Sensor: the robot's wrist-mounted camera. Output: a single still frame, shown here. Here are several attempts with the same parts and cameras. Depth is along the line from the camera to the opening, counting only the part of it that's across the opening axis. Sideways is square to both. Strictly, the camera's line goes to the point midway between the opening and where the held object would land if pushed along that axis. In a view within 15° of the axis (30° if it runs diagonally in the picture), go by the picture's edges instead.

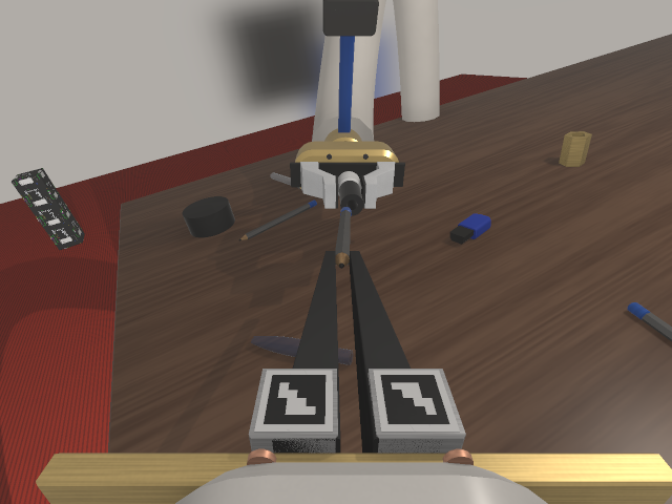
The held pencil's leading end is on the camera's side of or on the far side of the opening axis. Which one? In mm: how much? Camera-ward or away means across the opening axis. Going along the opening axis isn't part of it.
camera's side, 1 mm

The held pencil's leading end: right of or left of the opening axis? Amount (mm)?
left, 5 mm

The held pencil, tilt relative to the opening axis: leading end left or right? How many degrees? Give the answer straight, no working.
right, 2 degrees

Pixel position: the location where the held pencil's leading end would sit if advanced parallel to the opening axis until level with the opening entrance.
[345, 205]

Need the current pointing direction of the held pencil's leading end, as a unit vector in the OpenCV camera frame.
[0.06, -0.31, 0.95]

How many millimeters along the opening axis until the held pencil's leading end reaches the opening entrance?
12 mm

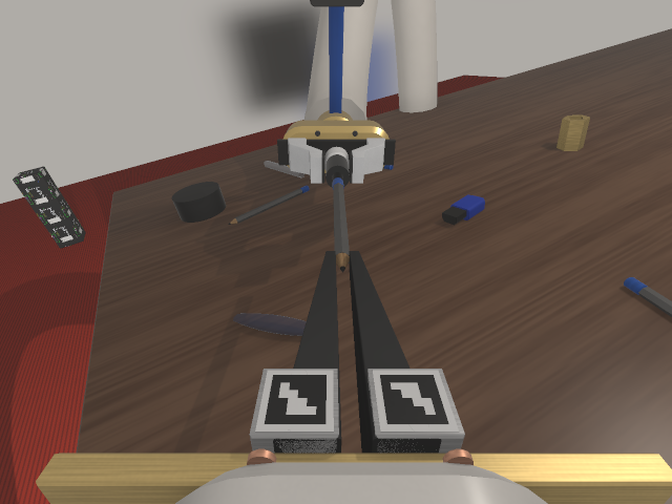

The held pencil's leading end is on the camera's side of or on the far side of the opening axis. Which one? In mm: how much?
0 mm

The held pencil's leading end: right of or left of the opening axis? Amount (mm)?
0 mm

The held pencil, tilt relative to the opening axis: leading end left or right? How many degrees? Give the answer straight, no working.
0 degrees

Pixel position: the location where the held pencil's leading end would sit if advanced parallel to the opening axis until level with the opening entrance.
[337, 177]

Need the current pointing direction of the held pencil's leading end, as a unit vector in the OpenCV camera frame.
[0.00, -0.49, 0.87]

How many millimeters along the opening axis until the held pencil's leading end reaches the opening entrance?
Unclear at this size: probably 0 to 18 mm. A closer look would settle it.

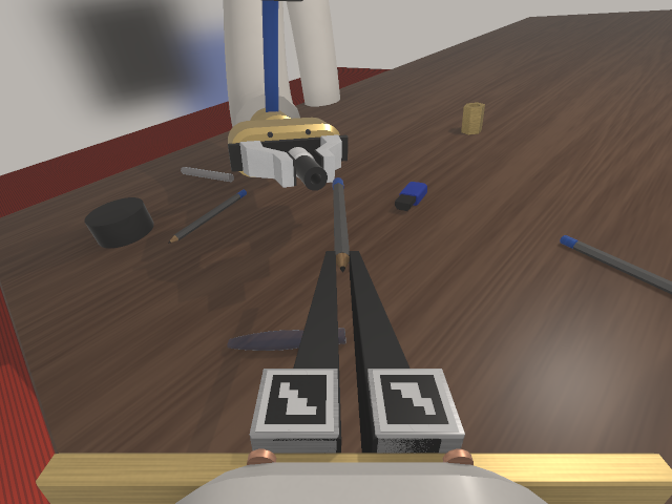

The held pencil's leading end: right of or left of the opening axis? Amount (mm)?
right, 13 mm

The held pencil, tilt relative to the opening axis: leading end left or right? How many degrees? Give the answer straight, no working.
right, 19 degrees

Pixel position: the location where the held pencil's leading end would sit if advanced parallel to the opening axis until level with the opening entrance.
[333, 178]

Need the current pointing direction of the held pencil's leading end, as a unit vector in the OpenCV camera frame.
[0.00, -0.49, 0.87]

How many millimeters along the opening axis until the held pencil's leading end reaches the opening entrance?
10 mm

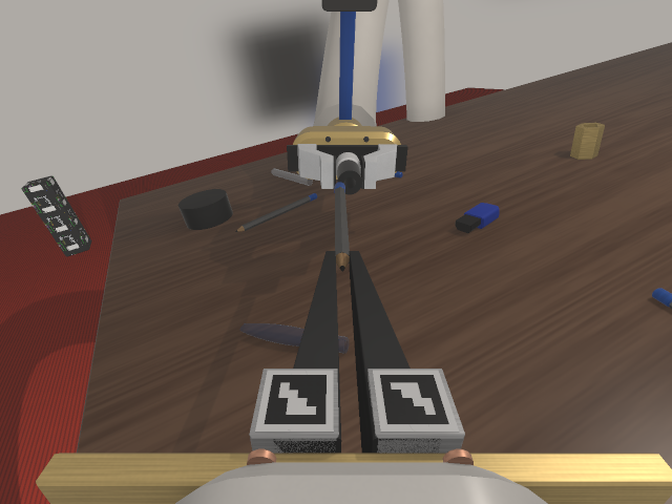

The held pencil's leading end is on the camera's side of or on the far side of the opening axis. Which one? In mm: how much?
far side, 2 mm

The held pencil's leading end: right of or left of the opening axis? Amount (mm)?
left, 7 mm

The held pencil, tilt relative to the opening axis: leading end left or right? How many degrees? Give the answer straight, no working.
0 degrees

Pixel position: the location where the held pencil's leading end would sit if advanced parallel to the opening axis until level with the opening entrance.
[339, 186]

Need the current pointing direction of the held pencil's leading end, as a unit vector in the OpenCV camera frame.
[0.01, -0.46, 0.89]

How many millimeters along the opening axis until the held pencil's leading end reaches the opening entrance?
Unclear at this size: probably 0 to 8 mm. A closer look would settle it.

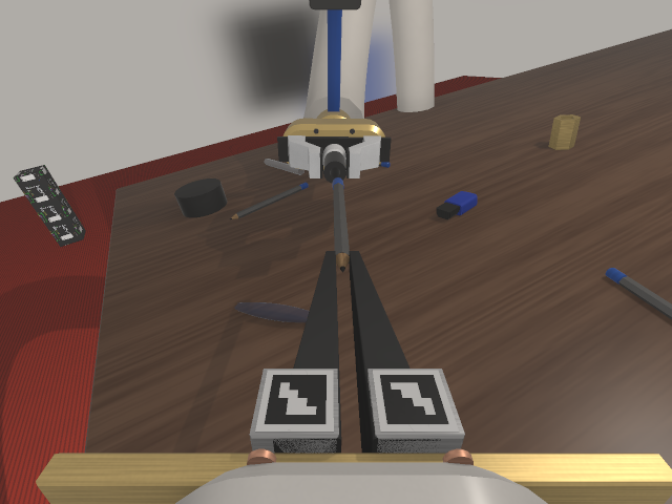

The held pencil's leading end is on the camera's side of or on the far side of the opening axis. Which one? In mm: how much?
camera's side, 1 mm

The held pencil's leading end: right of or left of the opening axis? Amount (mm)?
right, 2 mm

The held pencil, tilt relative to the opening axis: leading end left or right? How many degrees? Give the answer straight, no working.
0 degrees

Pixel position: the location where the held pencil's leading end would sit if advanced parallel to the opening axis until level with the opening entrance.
[337, 171]

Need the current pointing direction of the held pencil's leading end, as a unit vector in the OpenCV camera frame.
[0.00, -0.49, 0.87]

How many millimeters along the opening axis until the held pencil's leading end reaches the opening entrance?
Unclear at this size: probably 4 to 33 mm. A closer look would settle it.

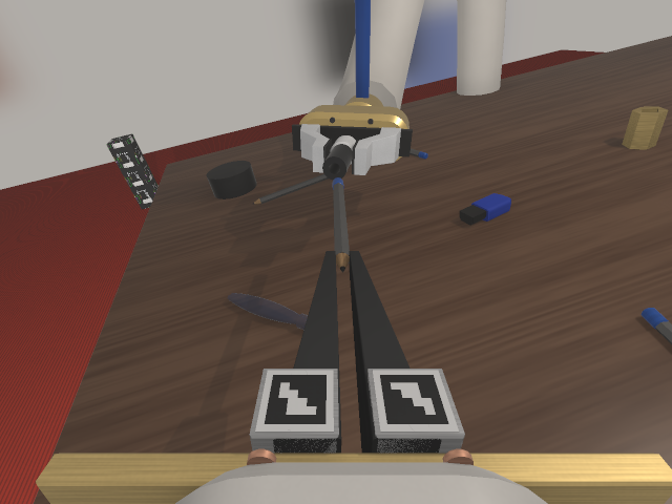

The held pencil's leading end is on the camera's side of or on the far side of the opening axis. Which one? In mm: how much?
far side, 4 mm

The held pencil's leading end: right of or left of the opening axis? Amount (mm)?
right, 7 mm

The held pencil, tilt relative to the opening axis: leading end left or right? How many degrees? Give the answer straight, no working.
left, 9 degrees

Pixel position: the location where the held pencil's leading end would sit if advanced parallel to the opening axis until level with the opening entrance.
[340, 177]

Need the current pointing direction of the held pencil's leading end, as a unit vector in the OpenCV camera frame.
[0.00, -0.49, 0.87]

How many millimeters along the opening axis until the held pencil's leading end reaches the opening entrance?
10 mm

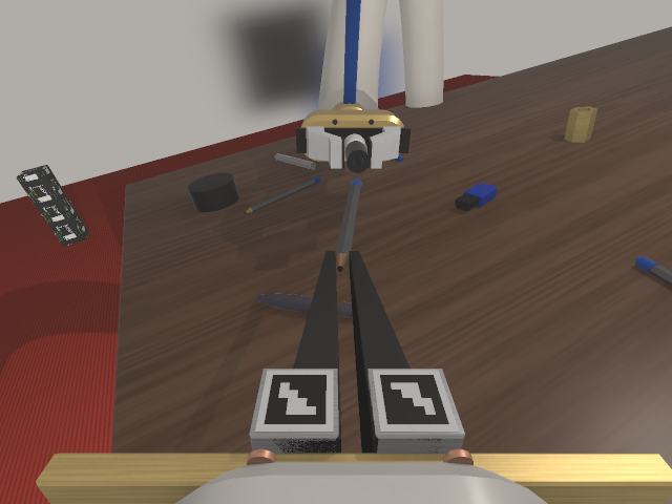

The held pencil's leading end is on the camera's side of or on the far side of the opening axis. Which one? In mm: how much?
far side, 7 mm

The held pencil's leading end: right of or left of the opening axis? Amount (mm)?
left, 5 mm

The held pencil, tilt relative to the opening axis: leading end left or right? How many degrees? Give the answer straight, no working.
right, 7 degrees

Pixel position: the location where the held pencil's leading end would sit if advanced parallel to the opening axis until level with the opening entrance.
[354, 172]

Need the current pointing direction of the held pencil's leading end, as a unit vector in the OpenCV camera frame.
[0.12, -0.48, 0.87]

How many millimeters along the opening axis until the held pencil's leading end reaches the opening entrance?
Unclear at this size: probably 6 to 34 mm. A closer look would settle it.
